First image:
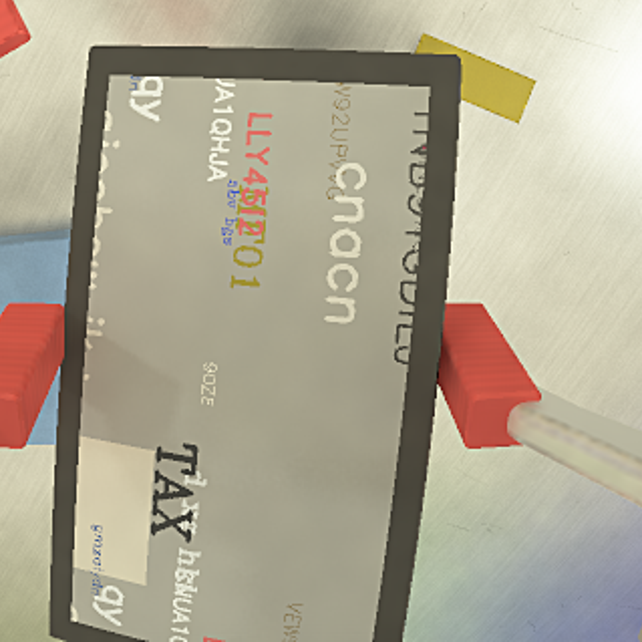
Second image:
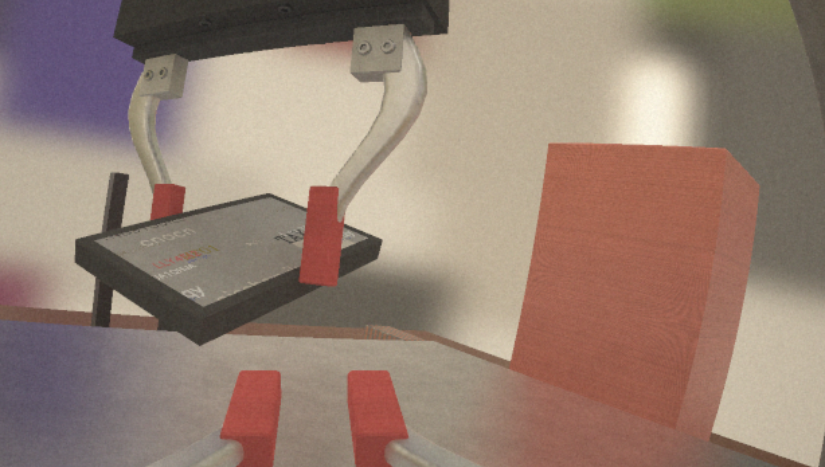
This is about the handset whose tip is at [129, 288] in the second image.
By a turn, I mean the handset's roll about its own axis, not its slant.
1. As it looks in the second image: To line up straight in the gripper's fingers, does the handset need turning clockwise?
No
